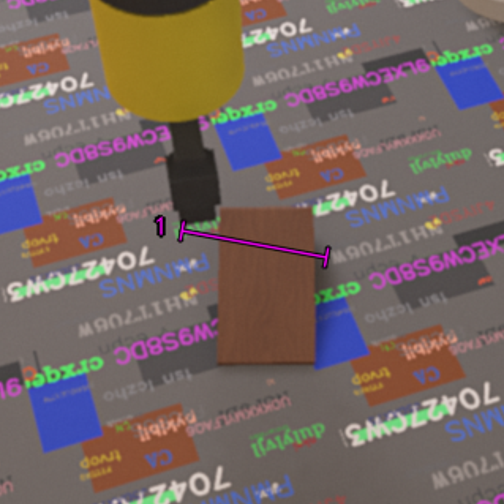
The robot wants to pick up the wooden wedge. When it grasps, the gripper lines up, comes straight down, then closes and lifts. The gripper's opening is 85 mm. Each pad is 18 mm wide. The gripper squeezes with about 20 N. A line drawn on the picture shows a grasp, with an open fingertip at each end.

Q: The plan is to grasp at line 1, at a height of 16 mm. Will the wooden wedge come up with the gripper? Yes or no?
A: Yes
